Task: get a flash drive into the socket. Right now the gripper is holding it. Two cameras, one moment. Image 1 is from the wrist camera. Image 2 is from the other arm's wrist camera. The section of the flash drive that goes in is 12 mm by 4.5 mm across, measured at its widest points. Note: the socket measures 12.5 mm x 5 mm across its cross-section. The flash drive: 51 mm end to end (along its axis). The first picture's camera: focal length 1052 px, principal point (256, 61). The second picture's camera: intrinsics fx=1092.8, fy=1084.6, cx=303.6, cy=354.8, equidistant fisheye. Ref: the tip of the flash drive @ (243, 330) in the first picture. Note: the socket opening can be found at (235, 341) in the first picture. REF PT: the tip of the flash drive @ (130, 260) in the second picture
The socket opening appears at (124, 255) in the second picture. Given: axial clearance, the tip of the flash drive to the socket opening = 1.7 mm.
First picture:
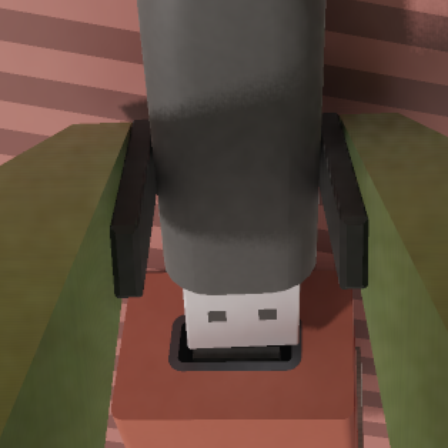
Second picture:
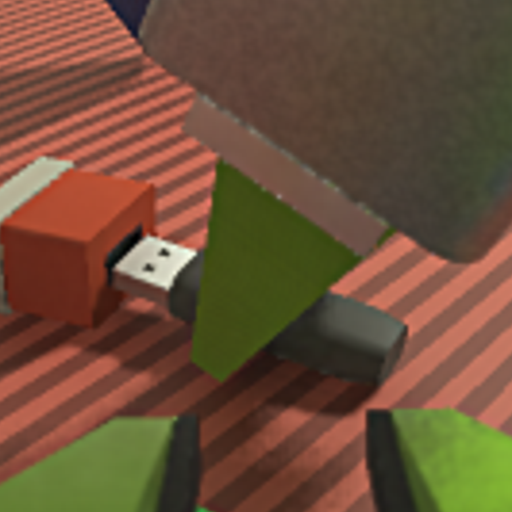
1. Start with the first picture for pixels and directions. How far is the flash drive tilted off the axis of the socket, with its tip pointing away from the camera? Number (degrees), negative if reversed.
-3.8
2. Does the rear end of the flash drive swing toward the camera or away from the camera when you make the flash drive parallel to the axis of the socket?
Toward
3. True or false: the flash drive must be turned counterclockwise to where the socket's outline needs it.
False
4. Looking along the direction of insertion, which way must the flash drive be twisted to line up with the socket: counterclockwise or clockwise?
clockwise
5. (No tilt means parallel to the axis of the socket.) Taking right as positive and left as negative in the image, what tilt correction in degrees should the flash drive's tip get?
5.5°
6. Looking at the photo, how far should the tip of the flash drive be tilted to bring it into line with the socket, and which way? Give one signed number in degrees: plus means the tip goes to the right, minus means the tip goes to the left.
5.5°
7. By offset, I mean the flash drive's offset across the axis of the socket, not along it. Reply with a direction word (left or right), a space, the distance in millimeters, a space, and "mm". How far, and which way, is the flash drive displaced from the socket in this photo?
right 1.0 mm
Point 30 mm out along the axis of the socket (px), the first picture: (199, 167)
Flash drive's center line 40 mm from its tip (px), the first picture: (233, 46)
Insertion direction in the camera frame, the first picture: [0.10, 0.71, 0.70]
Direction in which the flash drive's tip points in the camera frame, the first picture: [0.01, 0.77, 0.64]
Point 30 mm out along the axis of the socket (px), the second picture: (278, 288)
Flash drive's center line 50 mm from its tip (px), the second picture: (385, 352)
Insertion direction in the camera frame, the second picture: [-0.94, -0.23, 0.26]
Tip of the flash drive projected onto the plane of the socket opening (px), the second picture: (122, 259)
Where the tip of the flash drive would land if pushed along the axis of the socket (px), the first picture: (244, 338)
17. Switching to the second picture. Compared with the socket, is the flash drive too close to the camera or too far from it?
Too close
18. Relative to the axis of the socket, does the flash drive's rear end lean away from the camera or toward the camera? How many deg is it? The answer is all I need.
Toward, 1.0°
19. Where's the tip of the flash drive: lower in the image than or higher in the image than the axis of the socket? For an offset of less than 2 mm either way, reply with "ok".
ok
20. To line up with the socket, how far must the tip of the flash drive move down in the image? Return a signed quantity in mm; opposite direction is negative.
-0.8
